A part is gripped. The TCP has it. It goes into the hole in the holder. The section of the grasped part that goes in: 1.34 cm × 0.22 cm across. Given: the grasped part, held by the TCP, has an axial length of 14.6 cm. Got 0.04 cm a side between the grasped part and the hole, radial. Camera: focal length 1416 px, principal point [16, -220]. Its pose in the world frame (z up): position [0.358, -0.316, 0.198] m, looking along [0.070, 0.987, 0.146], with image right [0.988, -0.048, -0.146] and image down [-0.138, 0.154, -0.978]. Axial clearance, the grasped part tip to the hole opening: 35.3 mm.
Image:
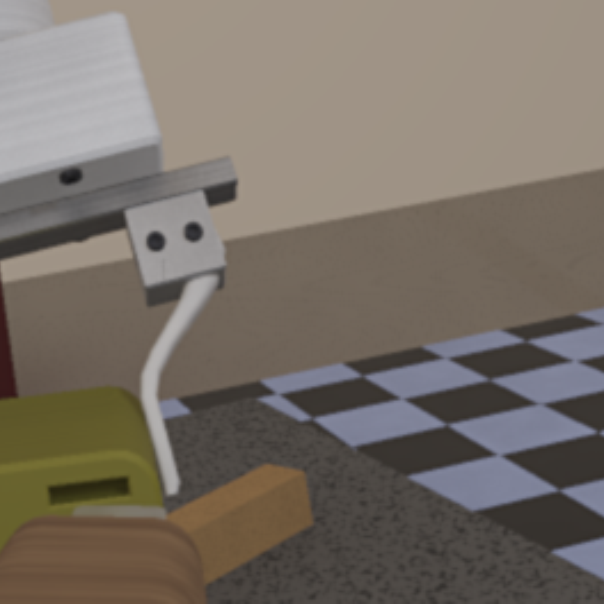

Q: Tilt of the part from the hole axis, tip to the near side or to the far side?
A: Far side
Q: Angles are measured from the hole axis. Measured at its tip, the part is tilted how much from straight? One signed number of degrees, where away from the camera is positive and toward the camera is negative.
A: +13°
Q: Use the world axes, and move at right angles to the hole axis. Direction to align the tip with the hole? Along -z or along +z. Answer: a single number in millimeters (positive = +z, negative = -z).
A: -8.7
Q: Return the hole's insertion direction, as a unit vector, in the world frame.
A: [0.08, 1.00, 0.00]
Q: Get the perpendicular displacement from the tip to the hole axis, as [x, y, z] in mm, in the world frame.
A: [-5.9, 0.5, -8.7]
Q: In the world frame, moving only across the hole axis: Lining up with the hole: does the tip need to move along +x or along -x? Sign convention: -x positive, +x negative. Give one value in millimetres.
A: 5.9
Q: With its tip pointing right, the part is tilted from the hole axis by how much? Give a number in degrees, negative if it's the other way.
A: 3
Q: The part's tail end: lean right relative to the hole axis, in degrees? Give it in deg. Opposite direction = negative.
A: -3
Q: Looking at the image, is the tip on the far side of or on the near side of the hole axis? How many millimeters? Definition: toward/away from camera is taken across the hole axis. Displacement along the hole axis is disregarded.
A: Near side, 9.1 mm
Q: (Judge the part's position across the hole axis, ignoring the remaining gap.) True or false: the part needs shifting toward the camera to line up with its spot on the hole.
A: False
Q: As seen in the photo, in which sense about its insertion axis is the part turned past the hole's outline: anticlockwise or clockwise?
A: clockwise
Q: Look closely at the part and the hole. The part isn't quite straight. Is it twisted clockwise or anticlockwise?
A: clockwise
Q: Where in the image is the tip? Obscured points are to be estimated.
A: [122, 509]
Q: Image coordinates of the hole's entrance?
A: [88, 492]
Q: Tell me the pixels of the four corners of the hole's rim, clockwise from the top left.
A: [47, 488], [127, 478], [130, 496], [50, 506]
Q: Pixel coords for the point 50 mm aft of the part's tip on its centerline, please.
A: [108, 564]
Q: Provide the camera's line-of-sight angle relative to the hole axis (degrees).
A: 19°
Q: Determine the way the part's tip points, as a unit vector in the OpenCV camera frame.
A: [0.10, 0.35, 0.93]
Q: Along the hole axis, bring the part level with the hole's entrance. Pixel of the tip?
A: [114, 436]
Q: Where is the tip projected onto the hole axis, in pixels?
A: [93, 575]
